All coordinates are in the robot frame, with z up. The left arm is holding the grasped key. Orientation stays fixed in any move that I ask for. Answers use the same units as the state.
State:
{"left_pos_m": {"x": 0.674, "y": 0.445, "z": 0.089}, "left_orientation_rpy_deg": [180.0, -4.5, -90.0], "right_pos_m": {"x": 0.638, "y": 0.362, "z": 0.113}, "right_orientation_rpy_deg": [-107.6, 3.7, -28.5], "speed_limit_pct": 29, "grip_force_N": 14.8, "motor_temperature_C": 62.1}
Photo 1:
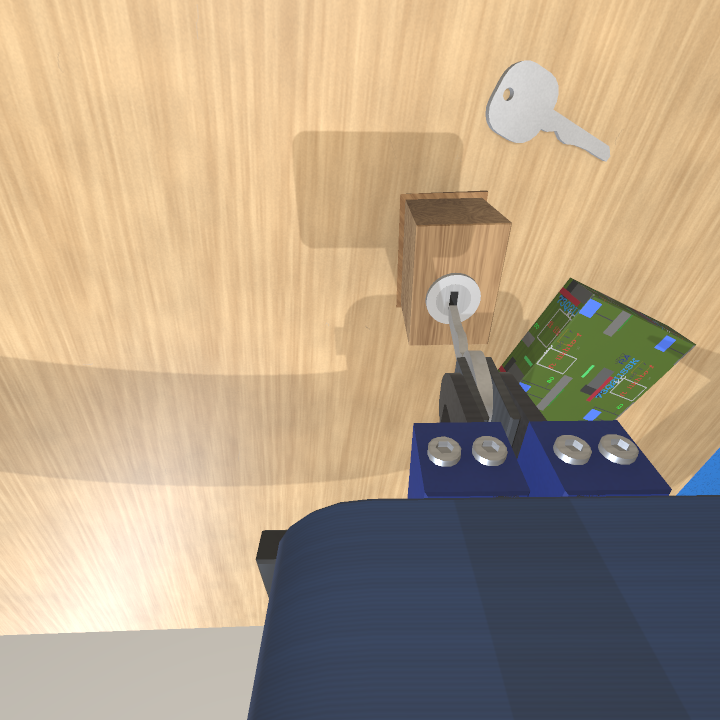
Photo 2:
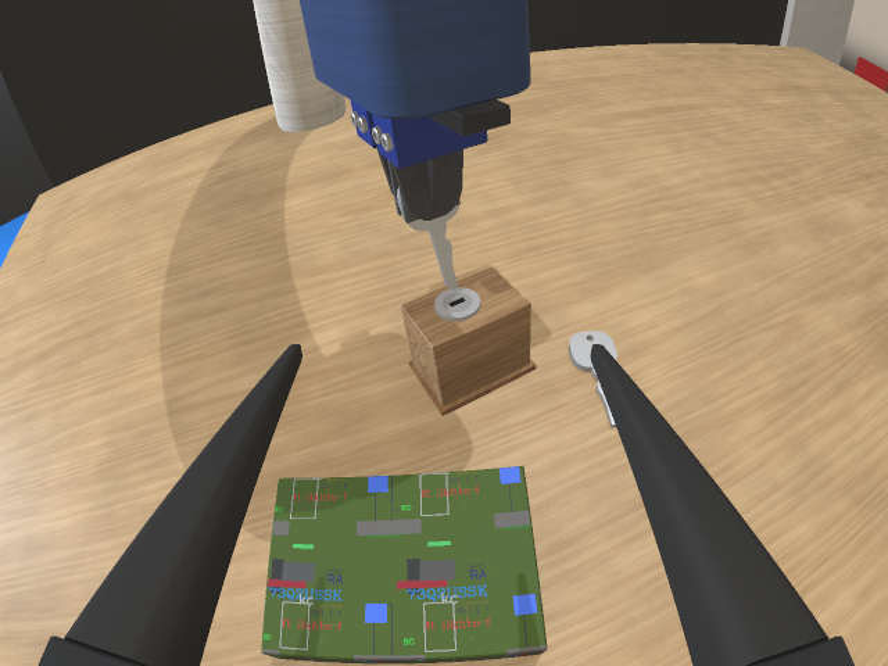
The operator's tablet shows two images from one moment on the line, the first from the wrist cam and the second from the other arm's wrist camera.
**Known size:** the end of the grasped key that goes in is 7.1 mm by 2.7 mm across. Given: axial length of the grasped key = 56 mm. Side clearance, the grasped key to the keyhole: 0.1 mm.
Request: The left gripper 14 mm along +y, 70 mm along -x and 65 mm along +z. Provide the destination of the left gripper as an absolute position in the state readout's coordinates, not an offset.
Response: {"x": 0.604, "y": 0.459, "z": 0.154}
